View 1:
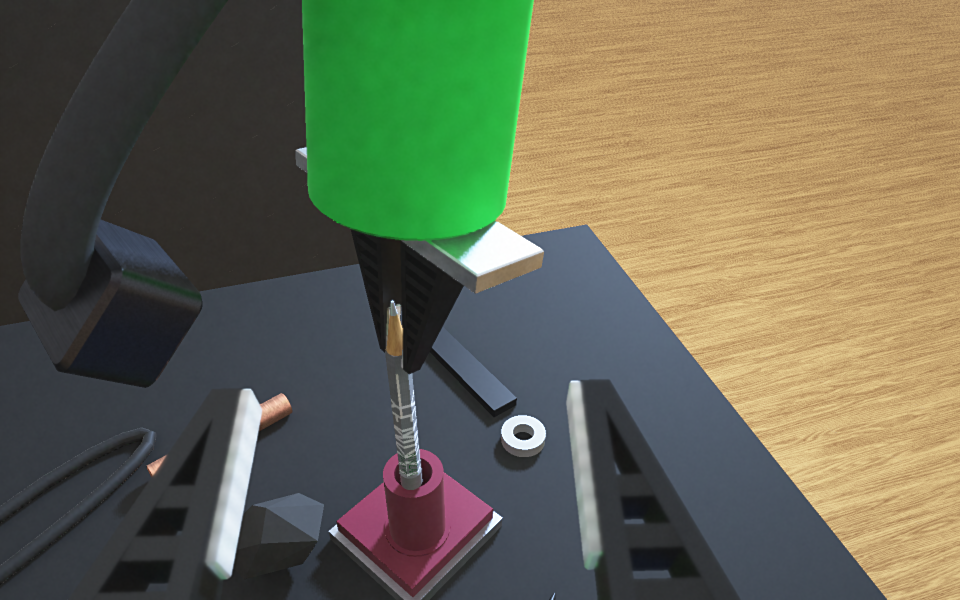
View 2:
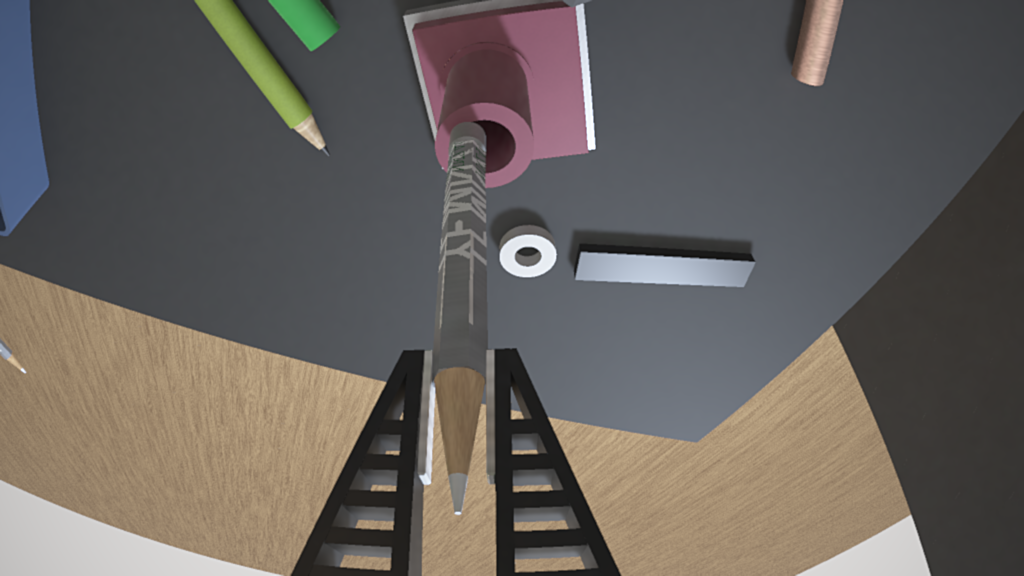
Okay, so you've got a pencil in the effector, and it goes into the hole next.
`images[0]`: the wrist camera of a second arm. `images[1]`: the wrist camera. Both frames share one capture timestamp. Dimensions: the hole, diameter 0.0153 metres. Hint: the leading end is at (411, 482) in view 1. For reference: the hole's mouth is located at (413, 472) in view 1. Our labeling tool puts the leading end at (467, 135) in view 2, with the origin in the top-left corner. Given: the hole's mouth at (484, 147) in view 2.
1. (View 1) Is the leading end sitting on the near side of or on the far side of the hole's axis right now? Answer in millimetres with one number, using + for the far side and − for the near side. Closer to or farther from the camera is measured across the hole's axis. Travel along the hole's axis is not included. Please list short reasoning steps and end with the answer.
View 1: leading end at (411, 482), hole at (413, 472)
View 2: leading end at (467, 135), hole at (484, 147)
Let g be the gap along the axis, d the offset away from view 1's camera, and s the offset to the right in view 1
s ≈ -0.9 mm
In view 1 it looks -4.0 mm out along the axis: 0.62 g + 0.79 d = -4.0
In view 2 it looks -4.1 mm across the axis (right is positive): 0.88 d - 0.48 s = -4.1
Solving: g = 0.1 mm, d = -5.2 mm
Answer: -5.2
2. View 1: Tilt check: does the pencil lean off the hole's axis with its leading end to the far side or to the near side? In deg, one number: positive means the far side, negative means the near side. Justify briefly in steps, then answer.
If it were straight, the pencil would be seen about 37° from end-on
It's seen about 38° from end-on
Its rear end leans 38 - 37 = 1° to the far side, so its leading end points to the near side
Answer: -1
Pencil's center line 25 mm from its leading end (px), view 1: (407, 440)
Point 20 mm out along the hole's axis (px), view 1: (410, 439)
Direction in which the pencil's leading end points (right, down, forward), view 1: [0.01, 0.79, 0.61]
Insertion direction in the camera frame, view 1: [-0.01, 0.78, 0.62]
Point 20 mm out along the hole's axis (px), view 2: (482, 194)
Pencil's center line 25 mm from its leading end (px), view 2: (465, 195)
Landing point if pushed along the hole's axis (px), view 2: (467, 135)
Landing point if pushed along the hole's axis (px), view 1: (411, 483)
